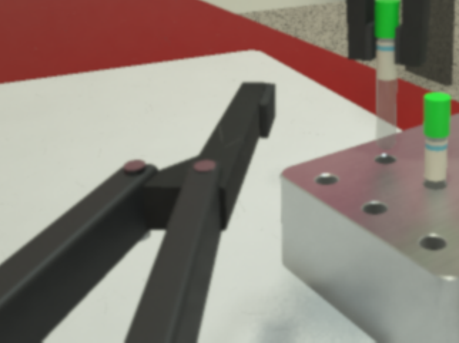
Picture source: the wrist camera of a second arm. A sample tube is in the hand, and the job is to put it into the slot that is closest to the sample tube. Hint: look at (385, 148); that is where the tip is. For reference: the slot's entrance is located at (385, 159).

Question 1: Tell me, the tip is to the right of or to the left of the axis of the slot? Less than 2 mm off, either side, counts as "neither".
neither
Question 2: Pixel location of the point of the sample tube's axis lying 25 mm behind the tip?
(386, 89)
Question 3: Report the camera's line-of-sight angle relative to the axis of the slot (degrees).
66
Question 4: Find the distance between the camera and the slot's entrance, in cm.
27.9 cm
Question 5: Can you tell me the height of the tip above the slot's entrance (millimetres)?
4.6
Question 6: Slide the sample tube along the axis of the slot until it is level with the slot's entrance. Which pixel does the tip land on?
(385, 159)
